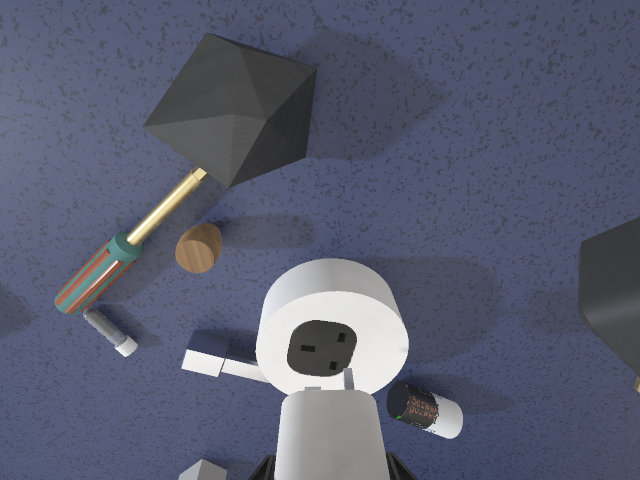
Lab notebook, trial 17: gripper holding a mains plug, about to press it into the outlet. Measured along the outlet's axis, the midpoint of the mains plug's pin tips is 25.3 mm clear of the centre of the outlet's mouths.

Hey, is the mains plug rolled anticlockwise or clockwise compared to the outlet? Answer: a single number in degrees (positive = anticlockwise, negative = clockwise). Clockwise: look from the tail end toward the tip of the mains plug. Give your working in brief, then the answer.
Across its tip, its midline runs from (304, 388) to (351, 388)
Matched to the outlet, that would run from (305, 385) to (350, 391)
So it's rolled about 12° anticlockwise
So: 12
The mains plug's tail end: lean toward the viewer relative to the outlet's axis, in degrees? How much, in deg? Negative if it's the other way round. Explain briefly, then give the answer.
If it were straight, the mains plug would be seen about 52° from end-on
It's seen about 50° from end-on
Its tail end leans 52 - 50 = 2° toward the viewer, so its tip points away from the viewer
So: 2
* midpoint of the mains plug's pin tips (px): (327, 388)
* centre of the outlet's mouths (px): (321, 350)
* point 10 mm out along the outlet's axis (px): (322, 364)
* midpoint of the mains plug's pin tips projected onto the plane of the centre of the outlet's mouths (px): (325, 349)
